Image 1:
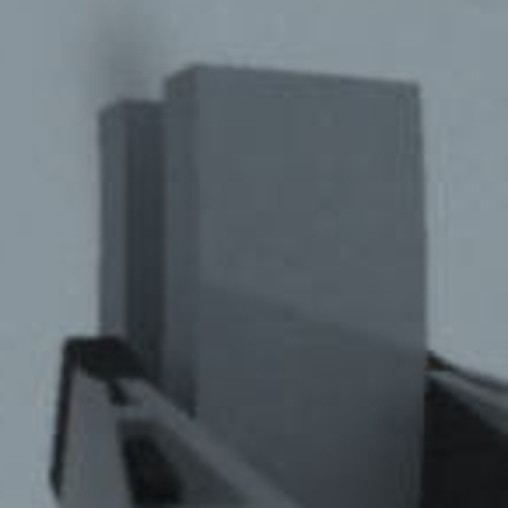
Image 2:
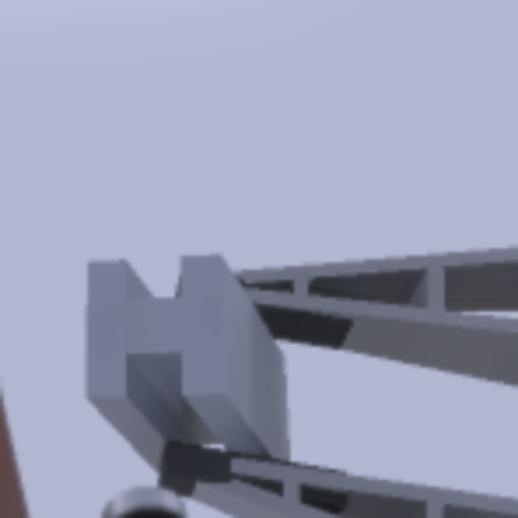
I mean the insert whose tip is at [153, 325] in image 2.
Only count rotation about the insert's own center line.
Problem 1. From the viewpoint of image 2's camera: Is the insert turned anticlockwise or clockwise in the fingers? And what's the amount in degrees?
Anticlockwise, 6.0°
